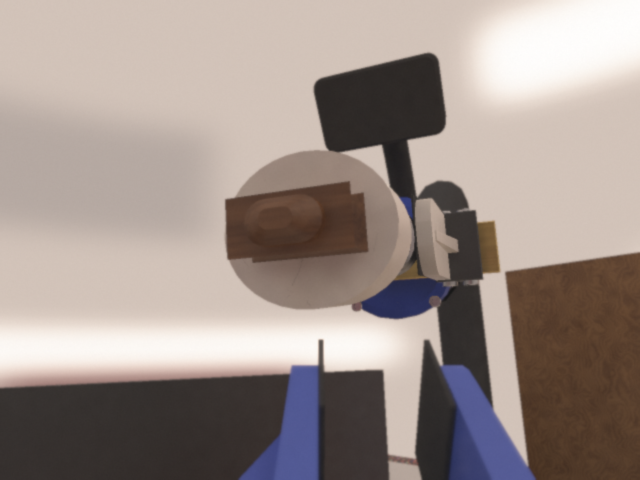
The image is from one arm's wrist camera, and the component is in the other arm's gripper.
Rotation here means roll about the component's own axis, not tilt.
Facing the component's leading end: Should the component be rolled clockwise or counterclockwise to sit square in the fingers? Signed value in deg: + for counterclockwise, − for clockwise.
0
